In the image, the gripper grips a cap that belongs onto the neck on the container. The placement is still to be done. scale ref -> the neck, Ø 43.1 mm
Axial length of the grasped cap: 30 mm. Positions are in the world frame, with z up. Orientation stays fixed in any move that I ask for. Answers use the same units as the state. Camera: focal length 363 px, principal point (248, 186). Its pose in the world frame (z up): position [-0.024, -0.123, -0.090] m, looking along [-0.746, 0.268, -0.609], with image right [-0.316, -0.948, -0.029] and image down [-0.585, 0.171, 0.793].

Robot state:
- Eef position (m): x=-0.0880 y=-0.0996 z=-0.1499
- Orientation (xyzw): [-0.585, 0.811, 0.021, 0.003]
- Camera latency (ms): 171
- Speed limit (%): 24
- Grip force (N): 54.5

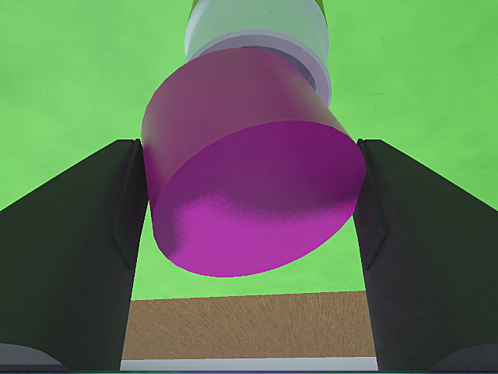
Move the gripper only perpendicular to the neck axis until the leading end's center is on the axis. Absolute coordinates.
x=-0.0880 y=-0.1061 z=-0.1499
